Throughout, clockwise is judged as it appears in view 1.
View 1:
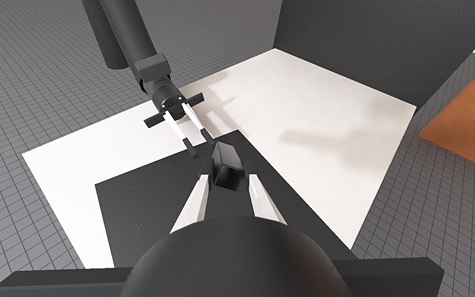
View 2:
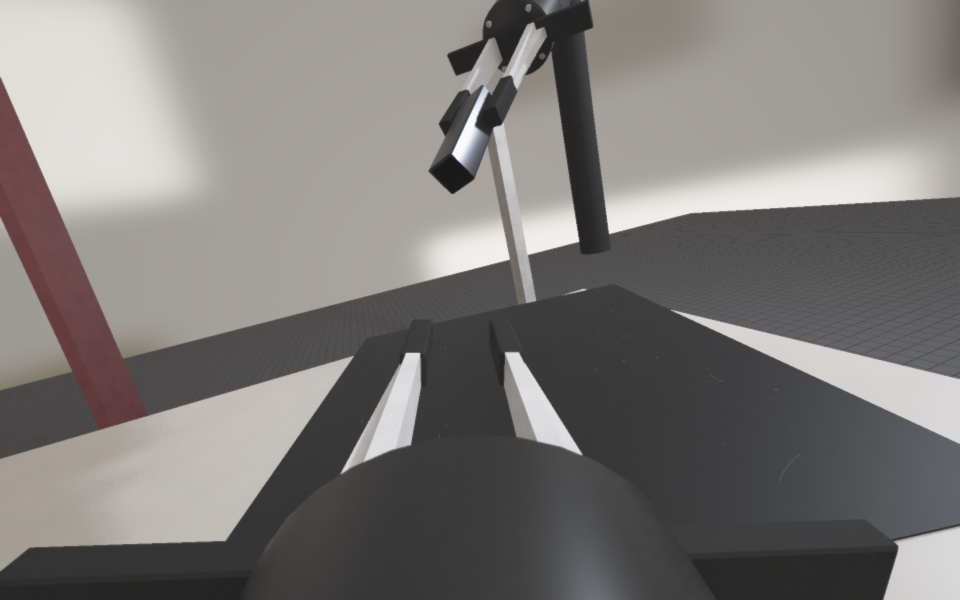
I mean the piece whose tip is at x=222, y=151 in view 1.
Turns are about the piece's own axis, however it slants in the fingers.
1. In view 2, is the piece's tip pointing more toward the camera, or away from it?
toward
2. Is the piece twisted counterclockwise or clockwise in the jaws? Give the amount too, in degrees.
20 degrees clockwise
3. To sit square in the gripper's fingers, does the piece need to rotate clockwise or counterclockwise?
counterclockwise
